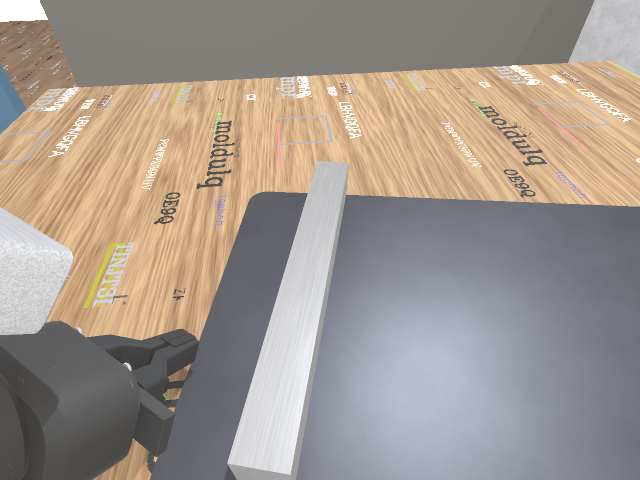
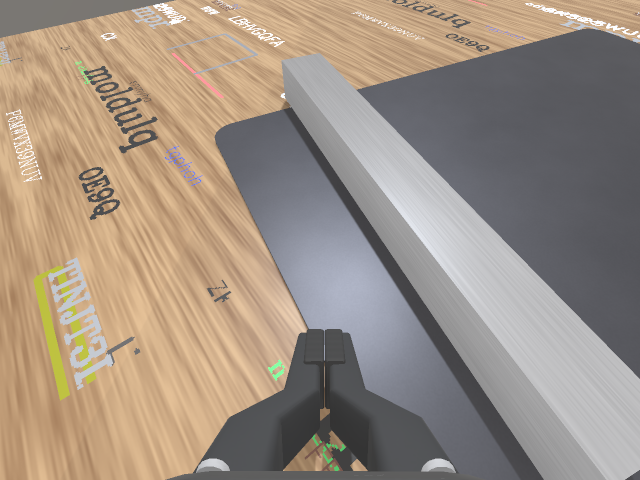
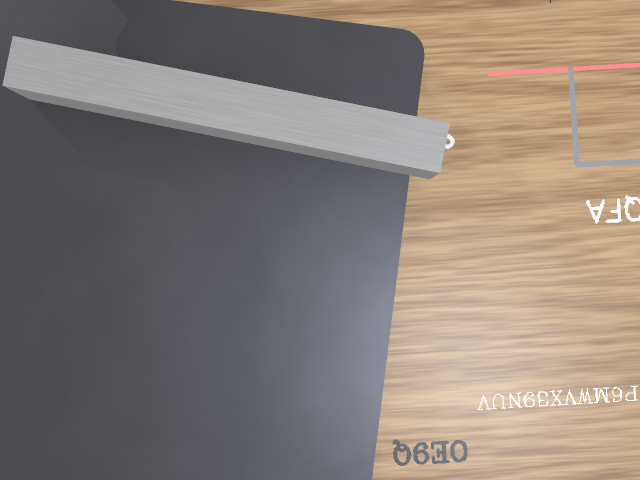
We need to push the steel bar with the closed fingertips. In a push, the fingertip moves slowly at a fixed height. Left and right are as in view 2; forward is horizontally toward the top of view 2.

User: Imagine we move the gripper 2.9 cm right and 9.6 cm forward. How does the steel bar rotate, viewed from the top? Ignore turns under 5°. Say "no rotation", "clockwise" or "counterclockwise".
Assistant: no rotation
